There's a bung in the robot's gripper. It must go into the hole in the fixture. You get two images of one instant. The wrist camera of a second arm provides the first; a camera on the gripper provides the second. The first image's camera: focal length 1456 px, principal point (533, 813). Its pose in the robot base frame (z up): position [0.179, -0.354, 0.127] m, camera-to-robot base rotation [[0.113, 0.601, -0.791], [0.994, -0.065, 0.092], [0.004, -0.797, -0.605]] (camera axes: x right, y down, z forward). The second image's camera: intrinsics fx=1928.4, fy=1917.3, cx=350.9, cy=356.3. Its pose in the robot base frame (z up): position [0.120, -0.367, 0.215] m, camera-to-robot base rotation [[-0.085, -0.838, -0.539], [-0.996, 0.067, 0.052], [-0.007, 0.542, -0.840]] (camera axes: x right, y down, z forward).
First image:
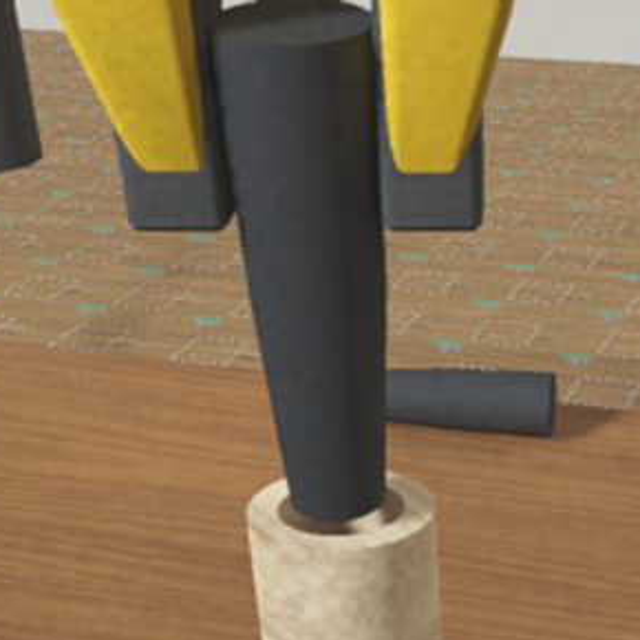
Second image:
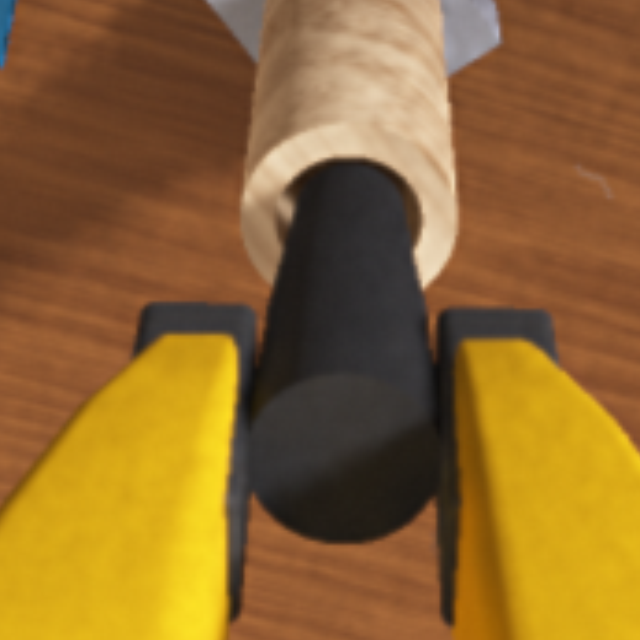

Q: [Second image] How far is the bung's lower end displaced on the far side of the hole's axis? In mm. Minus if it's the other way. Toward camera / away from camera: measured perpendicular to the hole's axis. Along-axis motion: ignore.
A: -1.9
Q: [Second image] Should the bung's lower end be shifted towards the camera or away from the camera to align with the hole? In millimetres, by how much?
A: 1.9 mm away
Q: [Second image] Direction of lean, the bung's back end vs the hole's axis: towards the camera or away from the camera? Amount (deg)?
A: 6° towards
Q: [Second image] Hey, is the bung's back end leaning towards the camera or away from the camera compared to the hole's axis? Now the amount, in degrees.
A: 6° towards
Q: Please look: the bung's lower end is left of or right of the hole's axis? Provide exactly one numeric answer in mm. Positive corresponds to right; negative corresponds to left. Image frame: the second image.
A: 0.0
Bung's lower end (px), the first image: (337, 497)
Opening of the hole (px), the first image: (341, 507)
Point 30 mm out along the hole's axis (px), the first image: (317, 212)
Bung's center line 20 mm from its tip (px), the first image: (320, 312)
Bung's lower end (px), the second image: (349, 214)
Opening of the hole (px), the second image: (348, 221)
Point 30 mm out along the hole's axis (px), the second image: (345, 404)
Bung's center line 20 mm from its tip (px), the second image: (347, 307)
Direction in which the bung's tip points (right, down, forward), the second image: [0.01, -0.45, 0.89]
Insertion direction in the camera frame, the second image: [0.01, -0.54, 0.84]
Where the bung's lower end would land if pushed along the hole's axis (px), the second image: (349, 203)
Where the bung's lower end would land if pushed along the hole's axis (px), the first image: (339, 515)
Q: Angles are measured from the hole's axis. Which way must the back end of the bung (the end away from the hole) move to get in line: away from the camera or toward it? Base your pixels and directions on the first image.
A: Away from the camera
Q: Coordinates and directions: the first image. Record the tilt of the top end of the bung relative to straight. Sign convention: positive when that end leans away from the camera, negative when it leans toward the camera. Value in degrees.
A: -6°
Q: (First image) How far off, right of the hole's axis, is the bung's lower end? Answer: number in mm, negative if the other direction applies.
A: -0.3
